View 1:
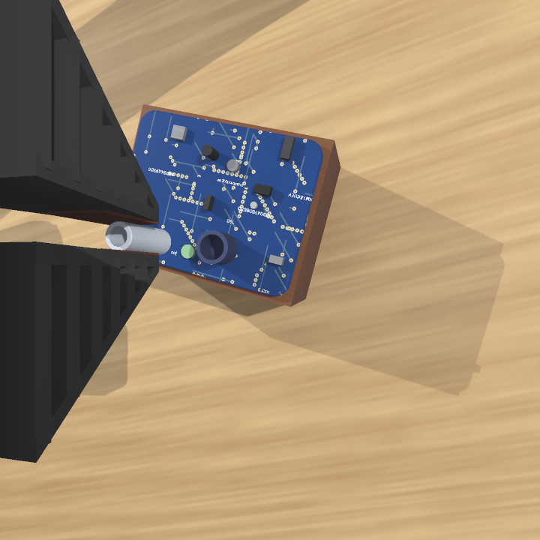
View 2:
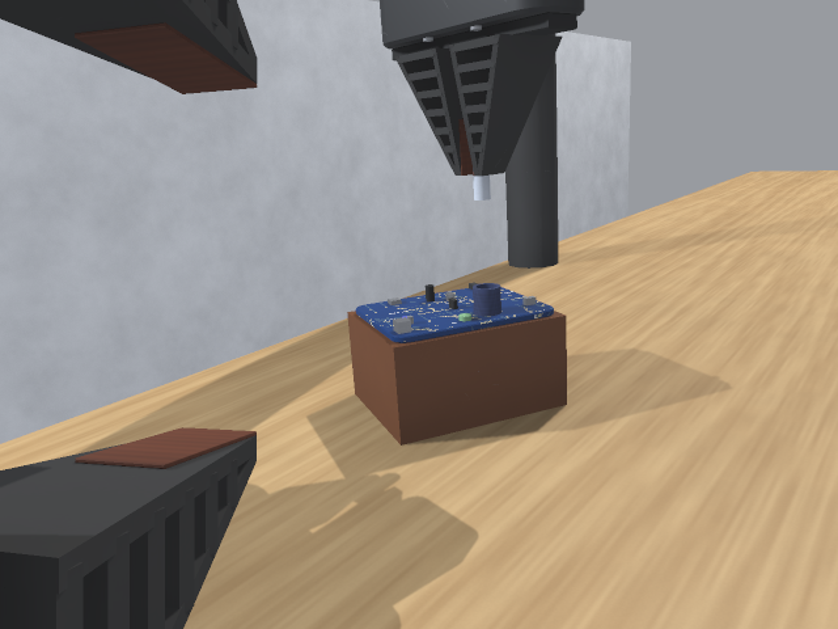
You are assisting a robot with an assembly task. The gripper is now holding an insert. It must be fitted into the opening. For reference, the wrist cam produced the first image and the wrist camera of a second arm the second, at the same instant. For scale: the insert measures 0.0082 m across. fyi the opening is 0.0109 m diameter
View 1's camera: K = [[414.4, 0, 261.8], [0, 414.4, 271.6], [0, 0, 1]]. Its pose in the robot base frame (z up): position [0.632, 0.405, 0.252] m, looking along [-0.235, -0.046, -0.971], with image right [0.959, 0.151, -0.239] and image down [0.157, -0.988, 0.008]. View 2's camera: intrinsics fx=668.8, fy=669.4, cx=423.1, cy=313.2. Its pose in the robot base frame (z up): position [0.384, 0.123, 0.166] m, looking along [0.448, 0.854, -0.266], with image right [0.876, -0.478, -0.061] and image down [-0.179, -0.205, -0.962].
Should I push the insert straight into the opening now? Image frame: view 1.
Yes. It's lined up and straight, so guide it straight in.
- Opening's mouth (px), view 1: (211, 247)
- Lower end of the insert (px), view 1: (159, 241)
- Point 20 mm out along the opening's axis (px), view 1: (192, 244)
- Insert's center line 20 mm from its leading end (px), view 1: (124, 237)
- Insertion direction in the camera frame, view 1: [0.24, -0.01, 0.97]
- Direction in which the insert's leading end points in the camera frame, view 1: [0.25, -0.01, 0.97]
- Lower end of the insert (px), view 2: (482, 199)
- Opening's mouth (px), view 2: (486, 286)
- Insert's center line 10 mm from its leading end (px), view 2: (481, 178)
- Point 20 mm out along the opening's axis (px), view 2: (485, 247)
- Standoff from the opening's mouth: 44.4 mm
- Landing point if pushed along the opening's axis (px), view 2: (485, 286)
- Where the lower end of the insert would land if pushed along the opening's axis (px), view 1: (209, 248)
